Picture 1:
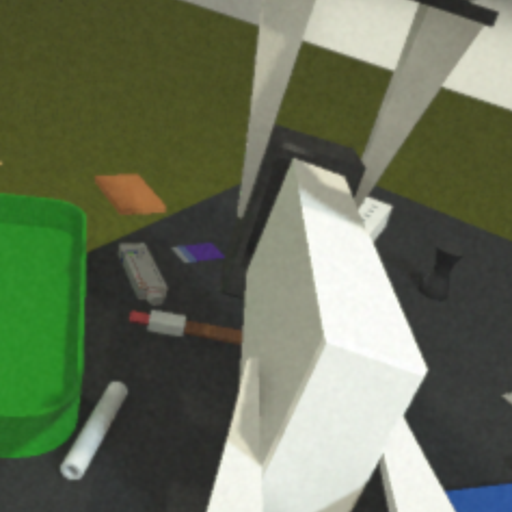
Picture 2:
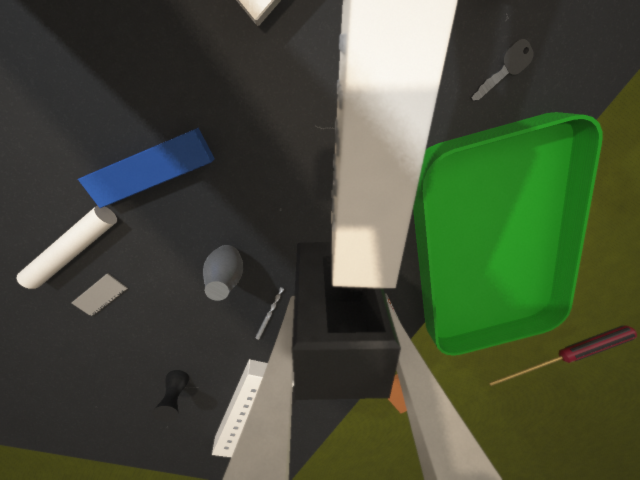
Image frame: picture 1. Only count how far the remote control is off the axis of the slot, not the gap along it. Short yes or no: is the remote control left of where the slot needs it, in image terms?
No
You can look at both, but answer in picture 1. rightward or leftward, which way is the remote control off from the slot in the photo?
rightward
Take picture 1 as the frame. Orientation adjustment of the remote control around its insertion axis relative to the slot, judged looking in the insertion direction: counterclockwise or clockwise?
counterclockwise
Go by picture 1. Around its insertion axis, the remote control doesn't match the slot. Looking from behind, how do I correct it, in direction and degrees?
Counter-clockwise by 3°
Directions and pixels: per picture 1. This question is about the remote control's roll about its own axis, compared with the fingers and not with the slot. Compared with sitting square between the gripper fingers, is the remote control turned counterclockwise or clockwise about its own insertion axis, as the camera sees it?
Clockwise
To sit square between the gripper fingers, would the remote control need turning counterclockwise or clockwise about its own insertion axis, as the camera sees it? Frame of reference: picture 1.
Counterclockwise
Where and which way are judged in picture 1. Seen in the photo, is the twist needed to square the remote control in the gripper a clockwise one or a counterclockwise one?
It's a counterclockwise twist.
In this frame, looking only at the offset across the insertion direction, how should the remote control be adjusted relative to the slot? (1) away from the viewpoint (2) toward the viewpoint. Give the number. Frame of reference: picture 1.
1
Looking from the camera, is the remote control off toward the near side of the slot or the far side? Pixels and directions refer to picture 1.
Near side
